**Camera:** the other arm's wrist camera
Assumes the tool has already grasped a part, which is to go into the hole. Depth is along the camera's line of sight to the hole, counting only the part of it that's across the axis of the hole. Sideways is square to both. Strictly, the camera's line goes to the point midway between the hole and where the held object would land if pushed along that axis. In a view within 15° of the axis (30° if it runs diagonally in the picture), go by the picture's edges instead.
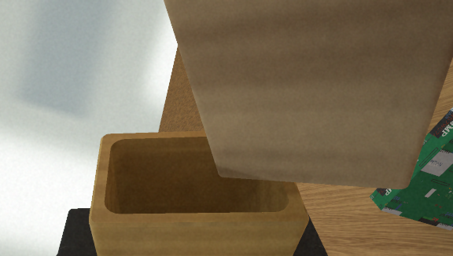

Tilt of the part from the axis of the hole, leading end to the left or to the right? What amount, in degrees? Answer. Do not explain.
Right, 15°

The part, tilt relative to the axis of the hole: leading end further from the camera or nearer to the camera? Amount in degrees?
Further, 11°

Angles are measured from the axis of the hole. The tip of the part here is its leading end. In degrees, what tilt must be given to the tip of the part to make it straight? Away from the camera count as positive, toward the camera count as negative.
-11°

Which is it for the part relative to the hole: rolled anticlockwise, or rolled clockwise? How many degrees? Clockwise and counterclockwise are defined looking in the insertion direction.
Clockwise, 21°

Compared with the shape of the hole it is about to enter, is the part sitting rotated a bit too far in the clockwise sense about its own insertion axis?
Yes

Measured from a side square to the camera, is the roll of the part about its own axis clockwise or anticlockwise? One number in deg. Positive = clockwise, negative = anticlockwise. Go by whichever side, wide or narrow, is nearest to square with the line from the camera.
6

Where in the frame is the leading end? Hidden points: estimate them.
(307, 145)

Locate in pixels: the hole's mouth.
(191, 171)

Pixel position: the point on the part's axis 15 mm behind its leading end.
(306, 49)

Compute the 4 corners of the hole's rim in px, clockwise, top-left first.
(111, 139), (266, 134), (293, 211), (102, 214)

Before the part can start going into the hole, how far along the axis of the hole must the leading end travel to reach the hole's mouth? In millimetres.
3.8 mm

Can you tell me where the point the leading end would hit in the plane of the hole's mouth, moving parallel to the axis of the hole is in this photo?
(299, 166)

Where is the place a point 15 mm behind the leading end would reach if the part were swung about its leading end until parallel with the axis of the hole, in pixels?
(348, 33)

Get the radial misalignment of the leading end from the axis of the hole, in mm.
15.2 mm
